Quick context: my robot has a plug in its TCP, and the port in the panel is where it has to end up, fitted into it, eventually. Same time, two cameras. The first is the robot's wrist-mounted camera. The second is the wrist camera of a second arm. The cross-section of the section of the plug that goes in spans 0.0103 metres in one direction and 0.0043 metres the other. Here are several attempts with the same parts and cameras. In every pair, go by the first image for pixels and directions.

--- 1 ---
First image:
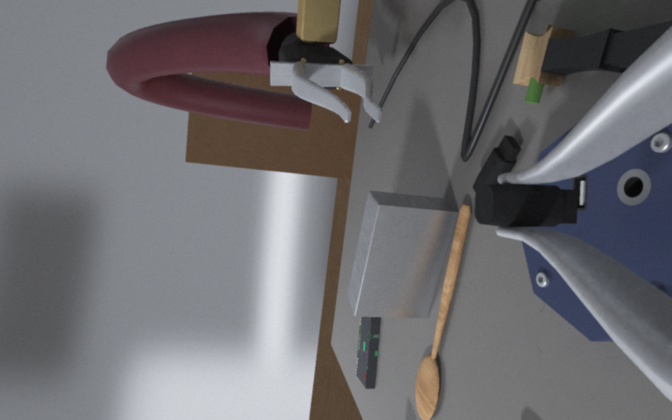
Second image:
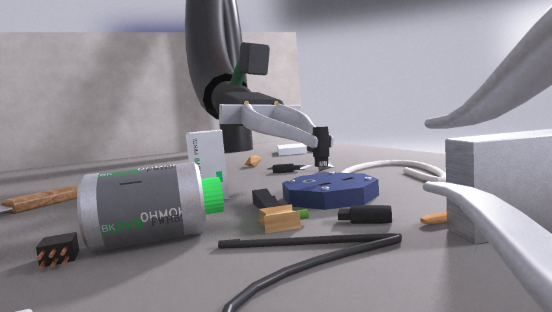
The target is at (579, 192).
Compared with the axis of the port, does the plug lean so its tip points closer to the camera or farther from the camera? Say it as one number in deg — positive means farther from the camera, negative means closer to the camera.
2.3

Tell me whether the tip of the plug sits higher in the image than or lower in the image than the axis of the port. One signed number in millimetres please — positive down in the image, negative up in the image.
4.7

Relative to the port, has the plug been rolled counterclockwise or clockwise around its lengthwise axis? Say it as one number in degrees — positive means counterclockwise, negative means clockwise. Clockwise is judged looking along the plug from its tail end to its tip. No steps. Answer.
-3.9

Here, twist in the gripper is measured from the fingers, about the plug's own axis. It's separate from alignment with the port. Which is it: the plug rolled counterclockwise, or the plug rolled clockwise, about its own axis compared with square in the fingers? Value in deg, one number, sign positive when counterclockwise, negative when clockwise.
0.0

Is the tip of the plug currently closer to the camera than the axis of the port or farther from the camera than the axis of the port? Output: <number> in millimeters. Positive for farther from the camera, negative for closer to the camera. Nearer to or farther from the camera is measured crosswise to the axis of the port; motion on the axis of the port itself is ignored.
-10.8

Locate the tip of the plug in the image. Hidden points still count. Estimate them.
(572, 206)

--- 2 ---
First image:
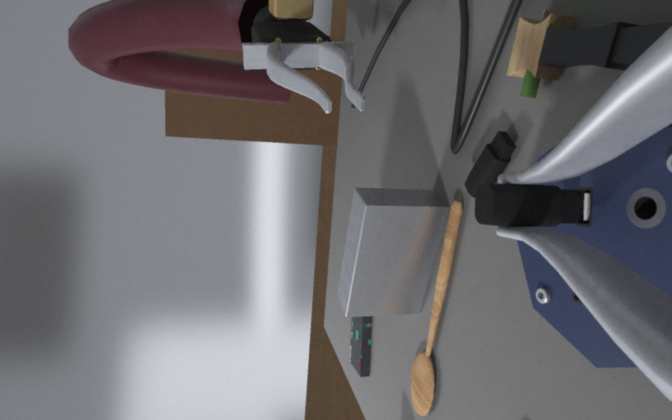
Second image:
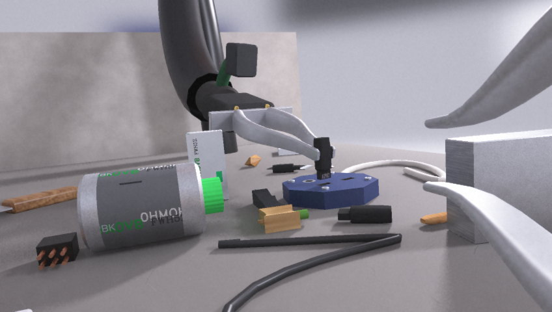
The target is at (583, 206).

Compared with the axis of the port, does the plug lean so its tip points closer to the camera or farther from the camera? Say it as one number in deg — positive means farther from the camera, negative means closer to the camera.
0.0

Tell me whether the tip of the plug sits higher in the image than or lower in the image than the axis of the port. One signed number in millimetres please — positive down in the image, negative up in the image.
0.0

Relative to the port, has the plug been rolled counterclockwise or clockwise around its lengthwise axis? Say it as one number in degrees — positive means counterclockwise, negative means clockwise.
0.0

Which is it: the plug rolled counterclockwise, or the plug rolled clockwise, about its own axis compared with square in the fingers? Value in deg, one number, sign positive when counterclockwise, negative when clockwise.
0.0

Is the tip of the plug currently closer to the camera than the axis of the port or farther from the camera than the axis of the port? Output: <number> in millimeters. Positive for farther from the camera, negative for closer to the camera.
0.0

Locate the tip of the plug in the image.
(572, 206)

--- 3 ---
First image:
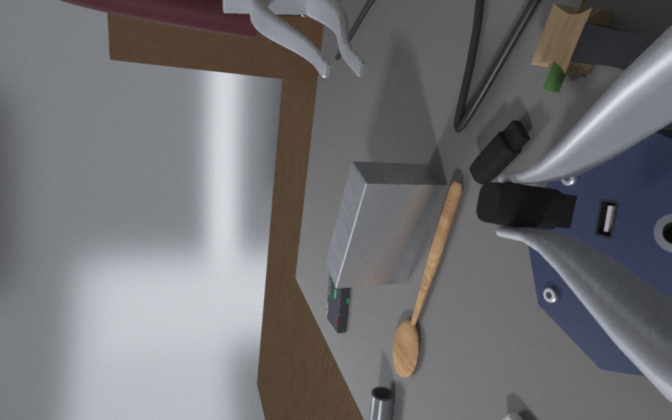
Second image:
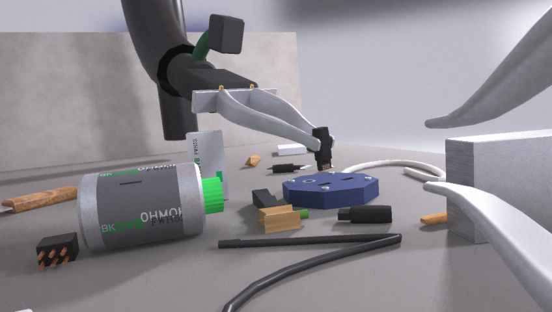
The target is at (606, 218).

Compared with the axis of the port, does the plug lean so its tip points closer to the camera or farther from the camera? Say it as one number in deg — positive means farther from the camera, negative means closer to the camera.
-0.5

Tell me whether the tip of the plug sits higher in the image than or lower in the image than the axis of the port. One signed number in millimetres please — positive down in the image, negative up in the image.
-2.5

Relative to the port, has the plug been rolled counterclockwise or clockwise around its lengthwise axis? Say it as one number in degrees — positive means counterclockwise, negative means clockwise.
-0.1

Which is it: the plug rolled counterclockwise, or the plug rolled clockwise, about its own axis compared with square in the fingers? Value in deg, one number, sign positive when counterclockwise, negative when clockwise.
-8.8

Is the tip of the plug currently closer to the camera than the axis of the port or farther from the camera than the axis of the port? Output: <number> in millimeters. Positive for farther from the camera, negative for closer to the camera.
3.4

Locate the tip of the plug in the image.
(568, 211)
